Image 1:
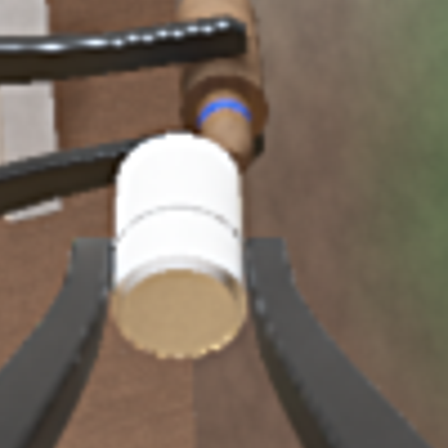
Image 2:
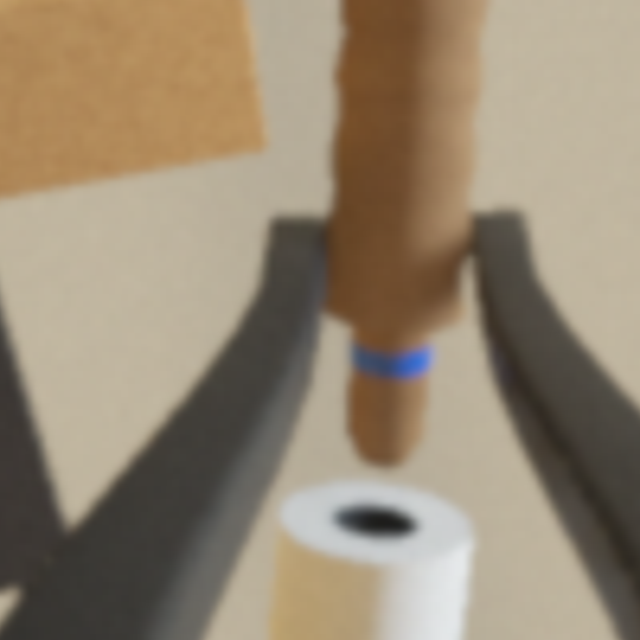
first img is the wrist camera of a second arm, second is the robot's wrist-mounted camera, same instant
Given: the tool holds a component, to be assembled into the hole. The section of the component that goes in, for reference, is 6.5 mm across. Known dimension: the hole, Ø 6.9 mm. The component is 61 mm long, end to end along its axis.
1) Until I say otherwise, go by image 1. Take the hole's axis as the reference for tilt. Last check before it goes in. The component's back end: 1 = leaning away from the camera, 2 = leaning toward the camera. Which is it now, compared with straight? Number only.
1
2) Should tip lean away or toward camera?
away
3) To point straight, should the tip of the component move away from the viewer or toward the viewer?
away
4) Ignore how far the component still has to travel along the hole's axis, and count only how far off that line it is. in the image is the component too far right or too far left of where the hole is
too far right
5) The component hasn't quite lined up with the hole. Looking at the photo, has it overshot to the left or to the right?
It has overshot to the right.
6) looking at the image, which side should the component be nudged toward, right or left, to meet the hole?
left
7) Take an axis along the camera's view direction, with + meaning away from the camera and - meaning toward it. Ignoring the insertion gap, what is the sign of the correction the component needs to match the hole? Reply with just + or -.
+
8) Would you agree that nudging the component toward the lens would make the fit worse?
Yes
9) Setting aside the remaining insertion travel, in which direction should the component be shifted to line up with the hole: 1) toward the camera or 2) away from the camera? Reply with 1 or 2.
2
